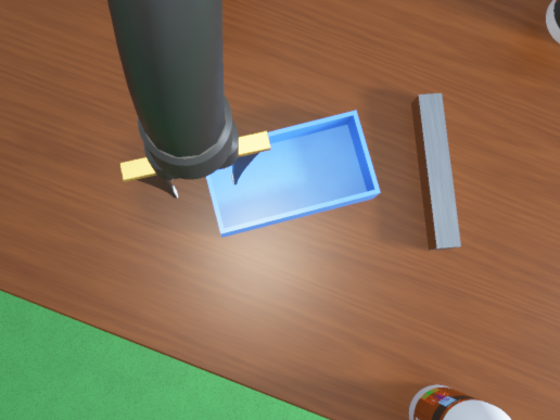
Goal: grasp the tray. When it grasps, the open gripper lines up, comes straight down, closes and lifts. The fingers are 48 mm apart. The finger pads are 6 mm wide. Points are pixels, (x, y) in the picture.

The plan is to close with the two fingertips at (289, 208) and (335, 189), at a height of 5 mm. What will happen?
The fingers miss it, and close on air.
